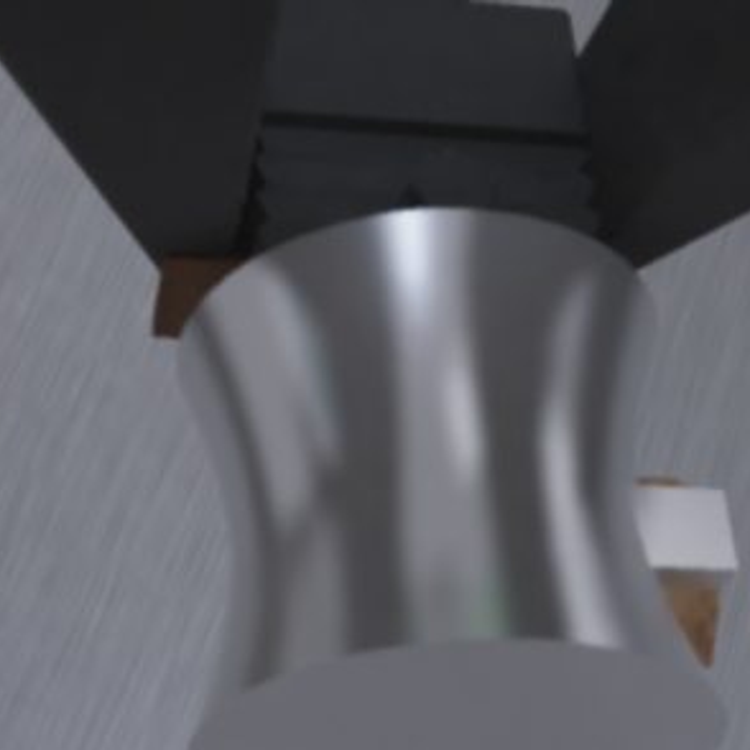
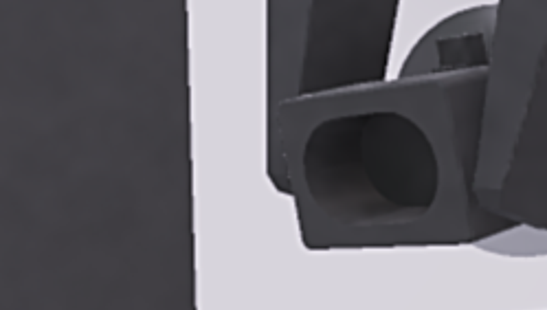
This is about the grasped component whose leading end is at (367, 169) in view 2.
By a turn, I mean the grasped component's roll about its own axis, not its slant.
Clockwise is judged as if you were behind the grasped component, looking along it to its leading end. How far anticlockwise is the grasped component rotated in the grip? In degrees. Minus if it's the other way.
-6.7
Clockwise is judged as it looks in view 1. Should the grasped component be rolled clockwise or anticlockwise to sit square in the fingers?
Anticlockwise
